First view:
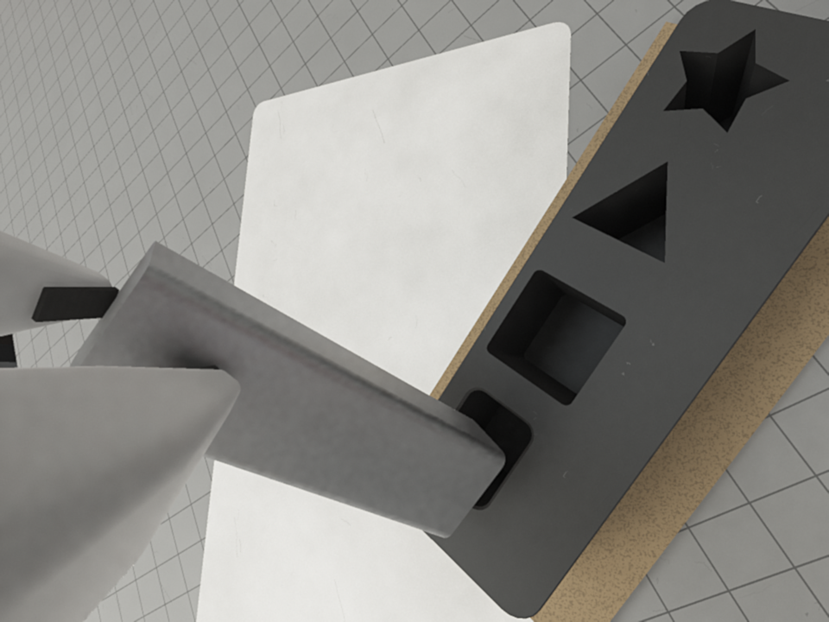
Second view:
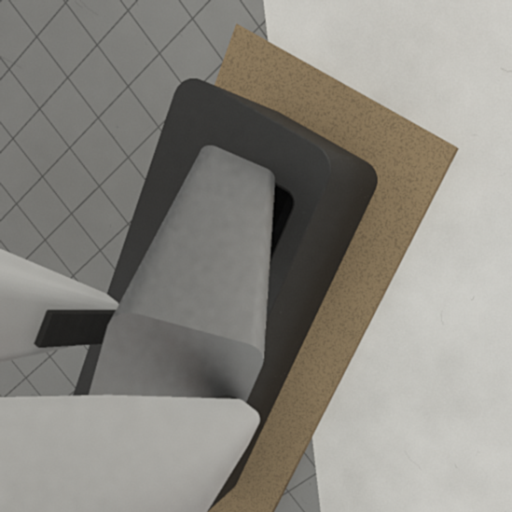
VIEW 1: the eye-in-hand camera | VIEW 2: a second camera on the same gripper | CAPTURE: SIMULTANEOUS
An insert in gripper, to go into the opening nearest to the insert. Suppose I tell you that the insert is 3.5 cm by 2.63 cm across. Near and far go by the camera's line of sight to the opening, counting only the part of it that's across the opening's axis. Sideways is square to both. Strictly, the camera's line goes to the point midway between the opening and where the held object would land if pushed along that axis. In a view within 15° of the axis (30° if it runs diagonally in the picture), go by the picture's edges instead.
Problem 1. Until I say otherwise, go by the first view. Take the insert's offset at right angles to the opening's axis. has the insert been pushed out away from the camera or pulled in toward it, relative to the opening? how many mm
pushed out away from the camera, 5 mm
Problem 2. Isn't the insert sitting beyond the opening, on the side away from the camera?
Yes
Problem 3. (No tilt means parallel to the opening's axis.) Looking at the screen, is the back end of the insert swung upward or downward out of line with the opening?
upward
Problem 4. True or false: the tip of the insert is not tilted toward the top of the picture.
True
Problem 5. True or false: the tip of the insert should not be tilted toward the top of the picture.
False
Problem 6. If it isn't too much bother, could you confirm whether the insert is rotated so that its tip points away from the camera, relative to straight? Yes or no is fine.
No
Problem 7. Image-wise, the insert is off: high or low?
Low
